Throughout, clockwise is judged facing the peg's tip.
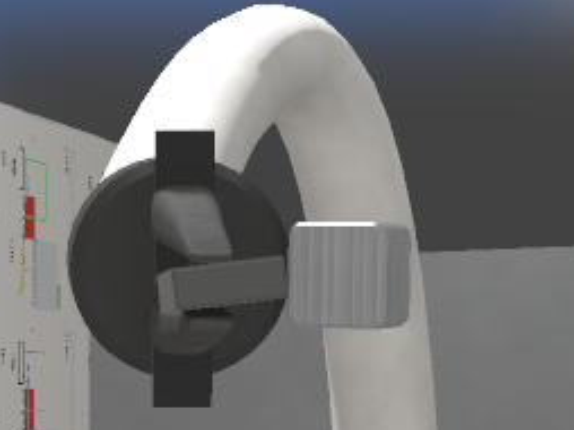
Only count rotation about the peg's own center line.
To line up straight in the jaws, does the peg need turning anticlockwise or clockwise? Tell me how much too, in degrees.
Clockwise, 7°
